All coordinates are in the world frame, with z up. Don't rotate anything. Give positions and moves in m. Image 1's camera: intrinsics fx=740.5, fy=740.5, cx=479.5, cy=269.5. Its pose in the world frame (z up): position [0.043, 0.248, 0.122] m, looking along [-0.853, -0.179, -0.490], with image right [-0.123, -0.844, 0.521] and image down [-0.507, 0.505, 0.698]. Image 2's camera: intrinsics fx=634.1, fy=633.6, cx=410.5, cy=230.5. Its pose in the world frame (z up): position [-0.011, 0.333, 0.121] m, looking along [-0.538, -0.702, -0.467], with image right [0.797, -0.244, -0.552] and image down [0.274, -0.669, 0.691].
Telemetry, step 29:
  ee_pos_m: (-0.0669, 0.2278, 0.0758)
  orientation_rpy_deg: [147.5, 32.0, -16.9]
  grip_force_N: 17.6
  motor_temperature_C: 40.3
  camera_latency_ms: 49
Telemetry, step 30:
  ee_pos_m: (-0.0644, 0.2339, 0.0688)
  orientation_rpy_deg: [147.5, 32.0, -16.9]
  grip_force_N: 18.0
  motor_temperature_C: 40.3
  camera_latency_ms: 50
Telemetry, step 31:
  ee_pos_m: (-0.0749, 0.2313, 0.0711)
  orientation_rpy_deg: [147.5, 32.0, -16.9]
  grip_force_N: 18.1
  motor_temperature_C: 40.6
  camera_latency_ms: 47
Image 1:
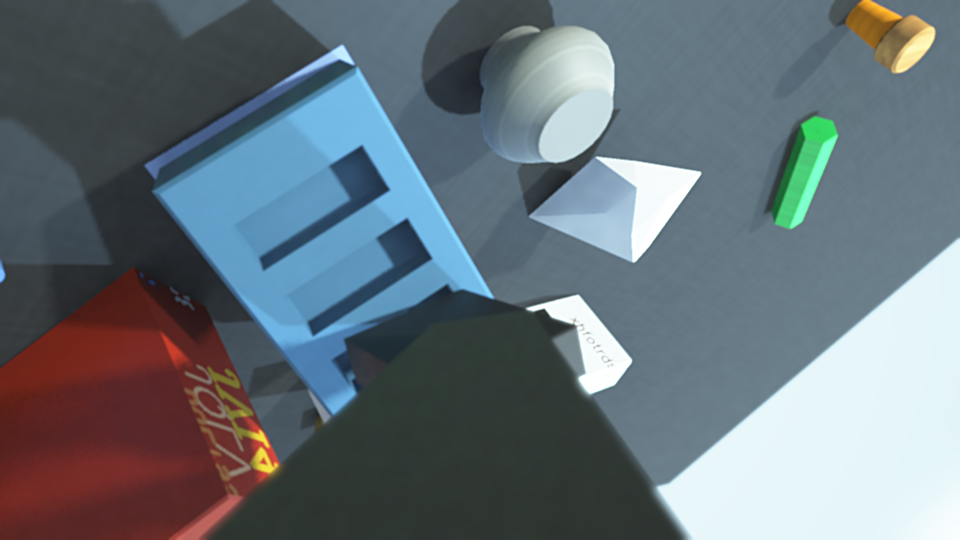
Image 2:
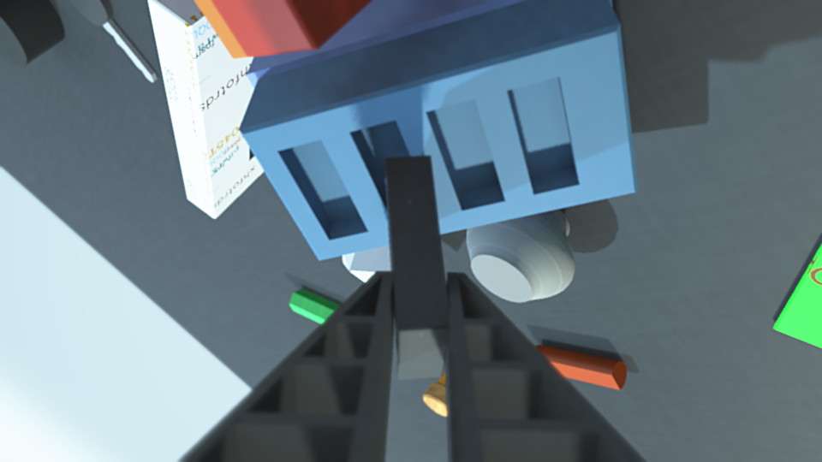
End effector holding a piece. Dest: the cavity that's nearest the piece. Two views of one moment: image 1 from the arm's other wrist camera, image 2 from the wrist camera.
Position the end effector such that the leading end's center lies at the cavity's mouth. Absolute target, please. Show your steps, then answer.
Now at (-0.0749, 0.2313, 0.0711)
Move by (-0.0045, 0.0018, -0.0021)
x: -0.0749 - 0.0045 = -0.0794
y: 0.2313 + 0.0018 = 0.2331
z: 0.0711 - 0.0021 = 0.0690
=> (-0.0794, 0.2331, 0.0690)
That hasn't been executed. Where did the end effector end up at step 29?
(-0.0669, 0.2278, 0.0758)
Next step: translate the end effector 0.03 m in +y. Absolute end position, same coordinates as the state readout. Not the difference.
(-0.0749, 0.2613, 0.0711)
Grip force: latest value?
18.1 N
